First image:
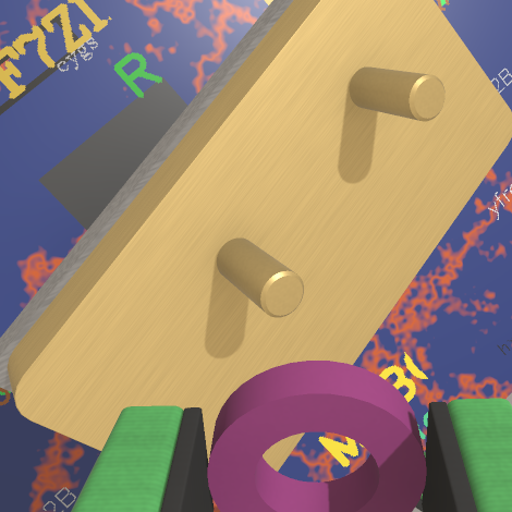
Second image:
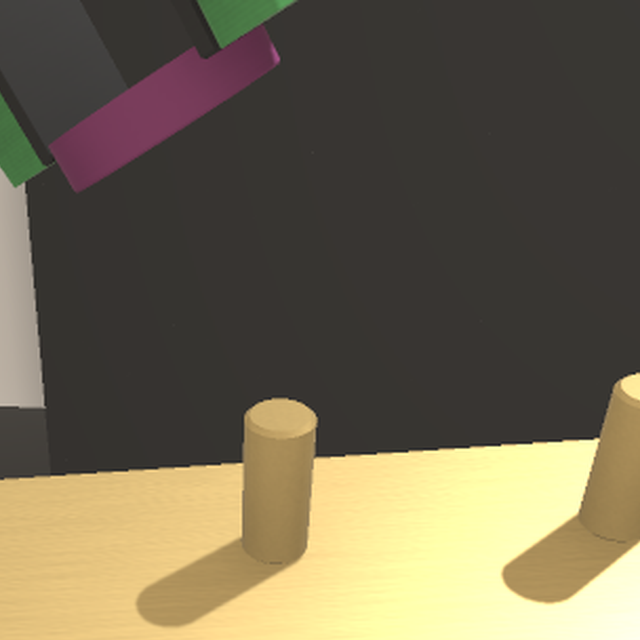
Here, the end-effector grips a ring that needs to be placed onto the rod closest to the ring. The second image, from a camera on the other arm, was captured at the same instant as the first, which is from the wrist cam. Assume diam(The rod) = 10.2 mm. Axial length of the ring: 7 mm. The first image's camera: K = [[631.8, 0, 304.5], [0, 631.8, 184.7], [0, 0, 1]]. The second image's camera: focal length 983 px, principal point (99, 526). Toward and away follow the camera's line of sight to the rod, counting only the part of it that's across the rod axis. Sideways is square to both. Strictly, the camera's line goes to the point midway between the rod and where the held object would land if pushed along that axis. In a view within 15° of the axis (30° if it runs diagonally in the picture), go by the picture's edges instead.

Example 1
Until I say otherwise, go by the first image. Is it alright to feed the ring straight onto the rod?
Not yet. Swing the ring's tail end 29° toward the top of the picture and 13° further from the camera, pivoting on its leading end. Shift the ring 1.43 cm toward the top of the picture and 0.73 cm further from the camera. Then guide it straight on.

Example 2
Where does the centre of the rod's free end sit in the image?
(284, 295)

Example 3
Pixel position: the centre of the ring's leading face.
(316, 440)

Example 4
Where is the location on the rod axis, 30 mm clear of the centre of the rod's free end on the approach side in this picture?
(371, 363)

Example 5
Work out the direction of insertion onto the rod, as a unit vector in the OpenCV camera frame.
[-0.51, -0.23, 0.83]

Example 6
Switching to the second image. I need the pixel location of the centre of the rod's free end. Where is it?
(280, 414)

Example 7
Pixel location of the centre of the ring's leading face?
(175, 129)

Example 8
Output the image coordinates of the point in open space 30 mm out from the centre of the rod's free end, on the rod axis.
(290, 207)

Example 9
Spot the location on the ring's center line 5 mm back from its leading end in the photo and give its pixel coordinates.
(155, 92)

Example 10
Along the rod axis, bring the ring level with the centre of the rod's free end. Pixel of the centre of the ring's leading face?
(181, 390)

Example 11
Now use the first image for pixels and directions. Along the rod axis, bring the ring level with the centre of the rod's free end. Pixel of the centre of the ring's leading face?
(214, 330)
